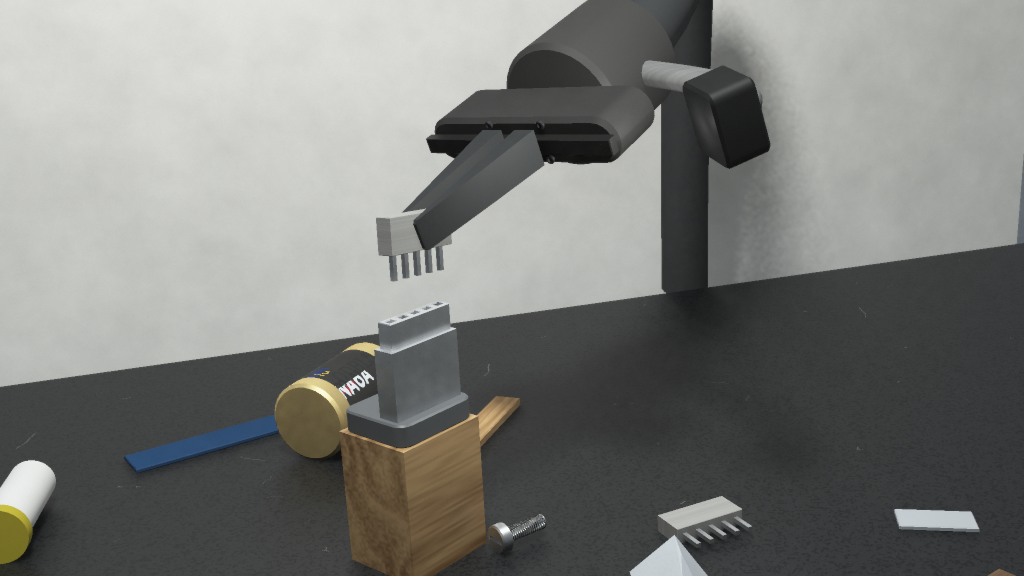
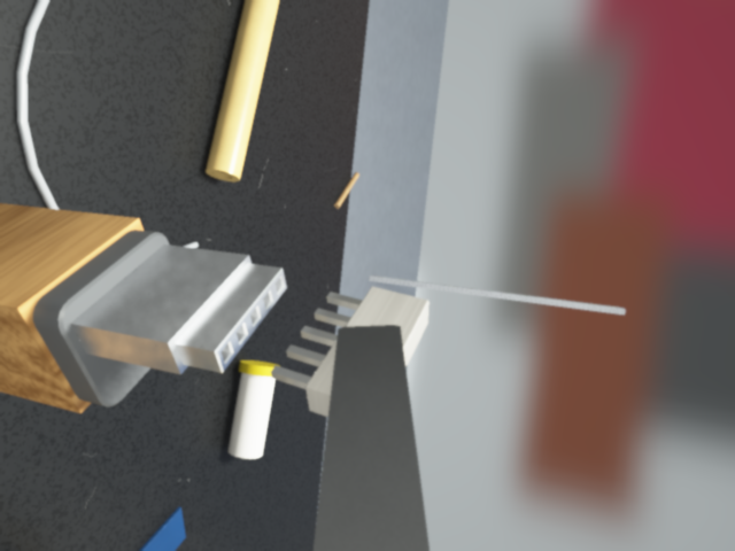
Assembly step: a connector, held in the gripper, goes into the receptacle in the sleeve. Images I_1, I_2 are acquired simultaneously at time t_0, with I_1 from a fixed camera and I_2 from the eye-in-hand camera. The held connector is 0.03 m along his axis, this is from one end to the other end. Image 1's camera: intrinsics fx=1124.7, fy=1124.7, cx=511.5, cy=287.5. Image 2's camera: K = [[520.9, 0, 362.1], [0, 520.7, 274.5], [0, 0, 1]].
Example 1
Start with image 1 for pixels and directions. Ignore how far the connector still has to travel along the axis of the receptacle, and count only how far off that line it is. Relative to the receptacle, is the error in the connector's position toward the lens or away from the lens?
Away from the lens
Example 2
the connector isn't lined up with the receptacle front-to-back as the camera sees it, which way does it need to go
forward, toward the camera
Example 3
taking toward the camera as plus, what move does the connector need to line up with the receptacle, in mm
+2.0 mm
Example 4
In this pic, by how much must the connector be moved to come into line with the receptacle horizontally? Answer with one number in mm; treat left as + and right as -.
+3.1 mm
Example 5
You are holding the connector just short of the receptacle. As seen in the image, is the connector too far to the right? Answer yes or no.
Yes
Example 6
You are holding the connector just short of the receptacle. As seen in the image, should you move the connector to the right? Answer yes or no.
No
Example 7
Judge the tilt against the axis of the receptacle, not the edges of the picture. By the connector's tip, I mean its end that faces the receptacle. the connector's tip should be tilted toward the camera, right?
no
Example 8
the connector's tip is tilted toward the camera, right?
yes
